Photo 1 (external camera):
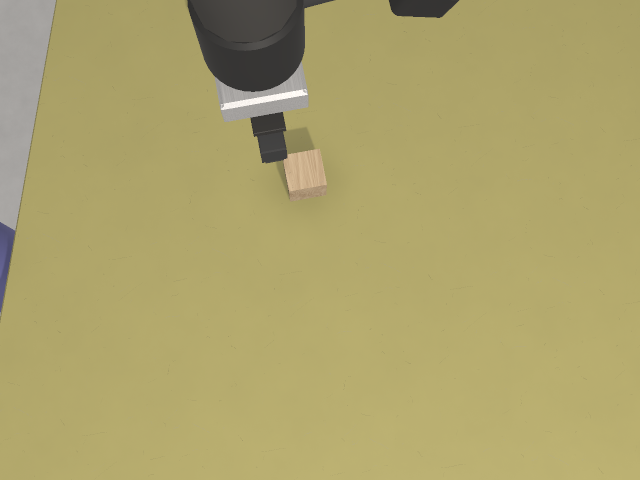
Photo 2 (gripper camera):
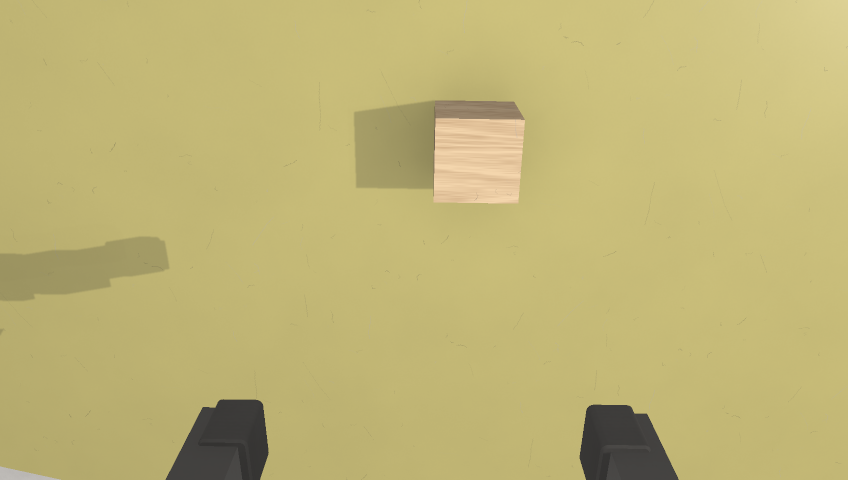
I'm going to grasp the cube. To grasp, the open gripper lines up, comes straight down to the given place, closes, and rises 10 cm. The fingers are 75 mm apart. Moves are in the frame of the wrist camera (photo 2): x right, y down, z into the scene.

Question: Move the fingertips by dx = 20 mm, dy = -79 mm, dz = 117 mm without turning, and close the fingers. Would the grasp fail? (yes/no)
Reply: no

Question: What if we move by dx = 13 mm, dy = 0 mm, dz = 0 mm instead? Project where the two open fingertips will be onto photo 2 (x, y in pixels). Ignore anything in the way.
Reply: (319, 427) and (635, 432)

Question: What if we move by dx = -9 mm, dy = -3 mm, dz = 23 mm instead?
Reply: (256, 391) and (529, 395)

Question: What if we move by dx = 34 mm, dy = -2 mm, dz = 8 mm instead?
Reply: (408, 409) and (708, 414)

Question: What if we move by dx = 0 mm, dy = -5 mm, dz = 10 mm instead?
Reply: (277, 398) and (574, 402)

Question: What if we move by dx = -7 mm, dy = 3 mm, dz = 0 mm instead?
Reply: (238, 441) and (554, 446)

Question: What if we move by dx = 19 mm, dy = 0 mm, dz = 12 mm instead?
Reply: (352, 413) and (643, 417)

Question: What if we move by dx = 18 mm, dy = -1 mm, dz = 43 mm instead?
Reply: (360, 382) and (605, 386)
